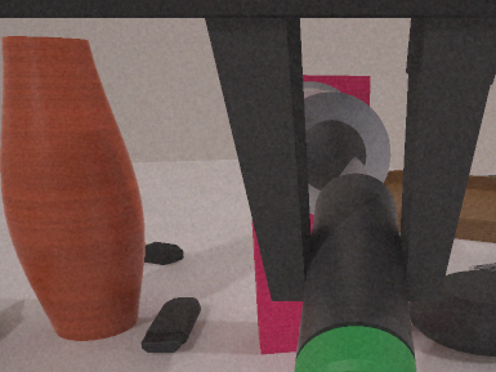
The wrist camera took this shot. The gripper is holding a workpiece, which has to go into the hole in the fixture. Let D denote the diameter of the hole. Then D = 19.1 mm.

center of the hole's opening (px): (332, 157)
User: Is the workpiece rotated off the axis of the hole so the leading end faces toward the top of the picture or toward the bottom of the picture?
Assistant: up
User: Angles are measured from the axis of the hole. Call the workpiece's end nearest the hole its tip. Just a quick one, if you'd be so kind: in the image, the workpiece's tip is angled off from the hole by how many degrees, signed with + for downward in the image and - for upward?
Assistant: -14°
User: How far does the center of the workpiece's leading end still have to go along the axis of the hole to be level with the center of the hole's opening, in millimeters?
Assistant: Unclear when looking along the axis: about 0 to 11 mm. A look from the side would help.
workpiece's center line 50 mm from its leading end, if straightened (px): (415, 199)
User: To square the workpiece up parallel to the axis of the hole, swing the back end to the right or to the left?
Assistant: right
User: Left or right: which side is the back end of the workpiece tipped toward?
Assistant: Left
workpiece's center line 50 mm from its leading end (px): (355, 264)
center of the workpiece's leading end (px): (355, 160)
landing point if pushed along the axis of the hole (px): (350, 157)
